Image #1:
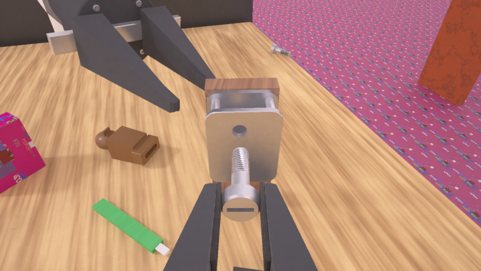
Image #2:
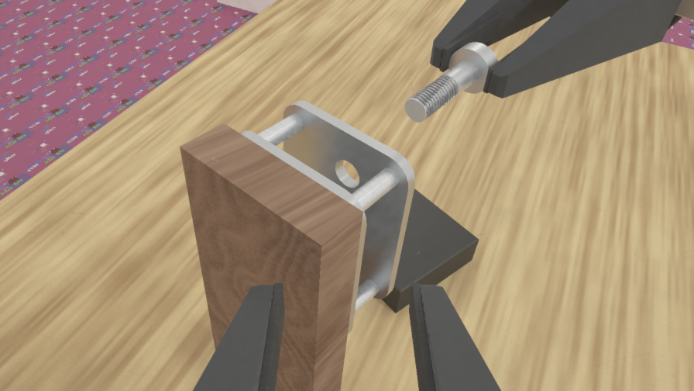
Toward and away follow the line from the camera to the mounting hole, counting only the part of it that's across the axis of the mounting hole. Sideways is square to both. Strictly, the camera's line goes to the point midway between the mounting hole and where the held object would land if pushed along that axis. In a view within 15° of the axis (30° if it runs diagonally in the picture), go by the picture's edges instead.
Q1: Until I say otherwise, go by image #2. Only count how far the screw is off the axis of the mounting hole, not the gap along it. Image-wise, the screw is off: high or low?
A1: High
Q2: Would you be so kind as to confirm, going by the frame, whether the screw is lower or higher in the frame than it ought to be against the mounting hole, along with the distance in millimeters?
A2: Higher, 3.4 mm
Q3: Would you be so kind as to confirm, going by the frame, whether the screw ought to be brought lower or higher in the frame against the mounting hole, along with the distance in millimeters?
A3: Lower, 3.4 mm
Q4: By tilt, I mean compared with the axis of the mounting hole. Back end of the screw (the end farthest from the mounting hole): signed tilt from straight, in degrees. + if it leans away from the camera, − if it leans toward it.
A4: -4°
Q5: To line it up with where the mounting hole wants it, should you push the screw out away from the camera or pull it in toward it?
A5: Push out
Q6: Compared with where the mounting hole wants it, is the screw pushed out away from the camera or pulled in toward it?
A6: Pulled in
